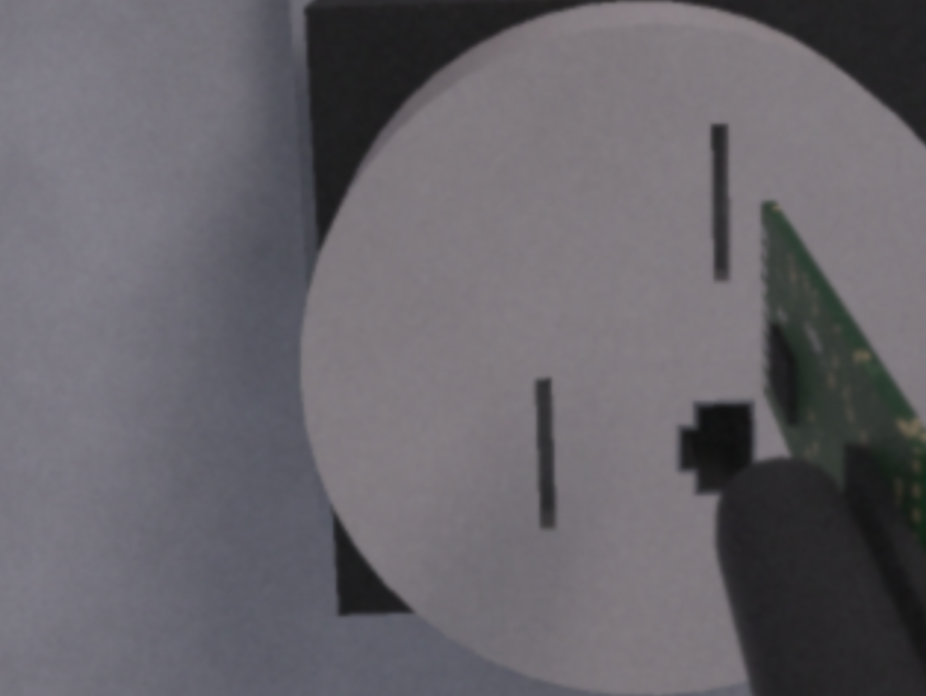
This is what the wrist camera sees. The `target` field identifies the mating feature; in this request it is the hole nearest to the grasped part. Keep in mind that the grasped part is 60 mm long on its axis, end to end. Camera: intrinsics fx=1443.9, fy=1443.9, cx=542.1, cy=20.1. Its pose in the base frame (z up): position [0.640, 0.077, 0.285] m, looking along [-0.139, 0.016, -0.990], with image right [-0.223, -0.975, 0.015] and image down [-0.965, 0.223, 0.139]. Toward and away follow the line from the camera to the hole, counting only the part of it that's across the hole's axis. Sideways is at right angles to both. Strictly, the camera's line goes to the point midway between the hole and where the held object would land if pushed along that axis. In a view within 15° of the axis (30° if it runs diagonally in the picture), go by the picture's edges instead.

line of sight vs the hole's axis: 17.1°
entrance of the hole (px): (720, 203)

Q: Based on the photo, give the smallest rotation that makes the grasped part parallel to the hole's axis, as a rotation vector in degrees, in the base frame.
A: [0, 0, 0]
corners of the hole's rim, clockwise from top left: (711, 124), (728, 123), (730, 281), (713, 282)
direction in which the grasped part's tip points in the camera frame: [-0.01, -0.14, 0.99]

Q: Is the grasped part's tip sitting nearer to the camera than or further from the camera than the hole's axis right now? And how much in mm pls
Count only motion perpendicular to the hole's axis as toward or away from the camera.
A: 0.0 mm
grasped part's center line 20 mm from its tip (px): (805, 367)

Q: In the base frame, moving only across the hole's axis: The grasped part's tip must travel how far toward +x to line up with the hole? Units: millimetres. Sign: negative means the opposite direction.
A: 0.0

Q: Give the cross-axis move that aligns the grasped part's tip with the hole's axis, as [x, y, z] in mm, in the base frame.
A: [0.0, 0.0, 0.0]
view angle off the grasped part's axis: 21.1°
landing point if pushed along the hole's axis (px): (720, 203)
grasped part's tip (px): (768, 295)

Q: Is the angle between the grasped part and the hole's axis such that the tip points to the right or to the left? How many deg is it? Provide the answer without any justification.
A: 0.1° right
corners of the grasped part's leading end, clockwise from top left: (760, 200), (775, 200), (777, 389), (762, 389)
